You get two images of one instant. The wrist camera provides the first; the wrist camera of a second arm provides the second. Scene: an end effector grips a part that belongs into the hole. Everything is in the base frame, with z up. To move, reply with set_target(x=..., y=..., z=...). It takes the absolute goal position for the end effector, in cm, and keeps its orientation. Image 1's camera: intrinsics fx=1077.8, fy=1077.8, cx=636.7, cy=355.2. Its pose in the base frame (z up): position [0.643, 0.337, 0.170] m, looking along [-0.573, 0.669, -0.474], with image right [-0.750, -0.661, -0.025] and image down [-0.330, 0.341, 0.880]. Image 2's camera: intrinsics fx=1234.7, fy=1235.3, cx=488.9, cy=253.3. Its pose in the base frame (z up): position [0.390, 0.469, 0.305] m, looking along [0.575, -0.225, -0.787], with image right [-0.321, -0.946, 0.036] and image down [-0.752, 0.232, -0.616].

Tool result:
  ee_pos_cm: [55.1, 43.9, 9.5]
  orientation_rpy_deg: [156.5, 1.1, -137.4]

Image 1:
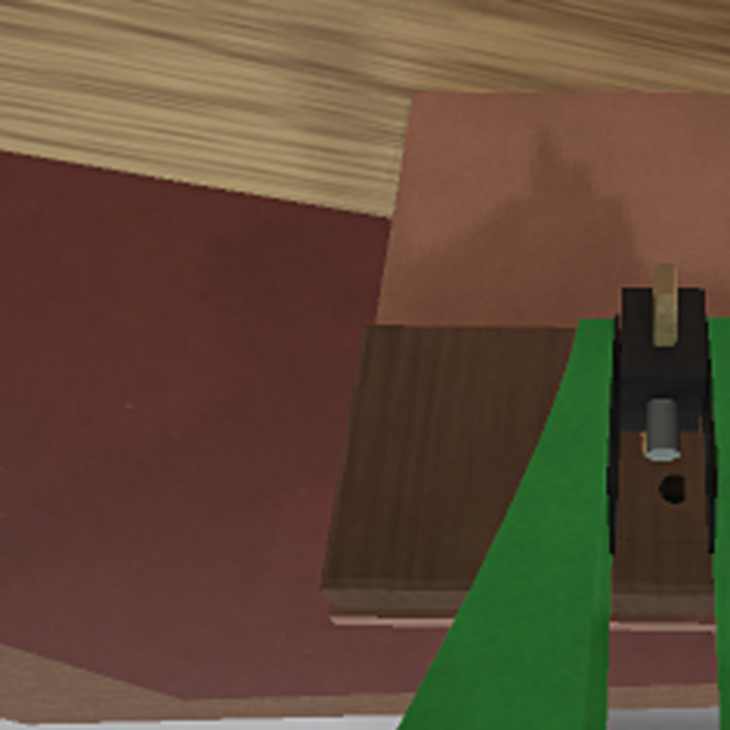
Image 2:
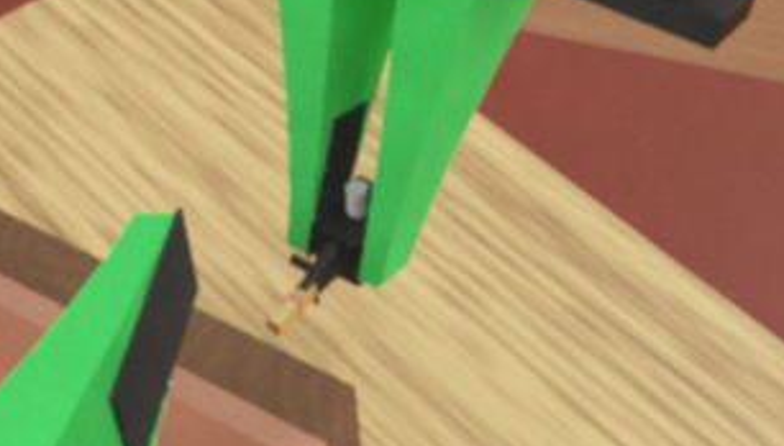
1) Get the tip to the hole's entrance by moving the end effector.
set_target(x=54.0, y=44.6, z=9.8)

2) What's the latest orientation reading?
[156.5, 1.1, -137.4]
